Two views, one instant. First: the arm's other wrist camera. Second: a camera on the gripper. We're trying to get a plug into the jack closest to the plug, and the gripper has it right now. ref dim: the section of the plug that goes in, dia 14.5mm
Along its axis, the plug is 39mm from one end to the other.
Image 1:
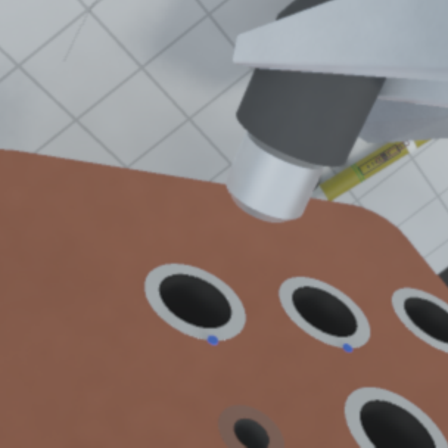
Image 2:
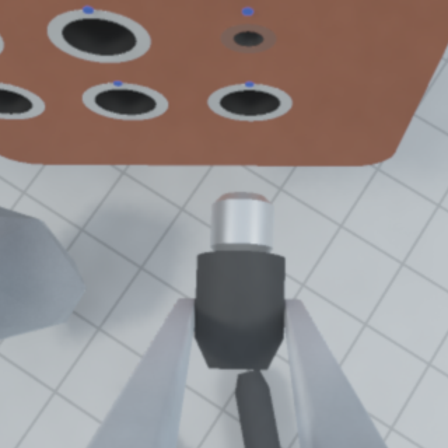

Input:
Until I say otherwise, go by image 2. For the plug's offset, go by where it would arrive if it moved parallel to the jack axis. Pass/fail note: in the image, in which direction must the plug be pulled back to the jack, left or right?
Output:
Right

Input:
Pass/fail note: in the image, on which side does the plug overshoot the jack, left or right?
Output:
Left

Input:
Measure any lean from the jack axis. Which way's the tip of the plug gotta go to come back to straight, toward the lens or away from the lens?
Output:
Away

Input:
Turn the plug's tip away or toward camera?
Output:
away

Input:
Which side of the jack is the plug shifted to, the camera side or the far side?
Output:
The camera side, 3.0 mm.

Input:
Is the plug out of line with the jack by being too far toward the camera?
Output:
Yes

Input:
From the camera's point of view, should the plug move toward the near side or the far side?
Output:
Toward the far side.
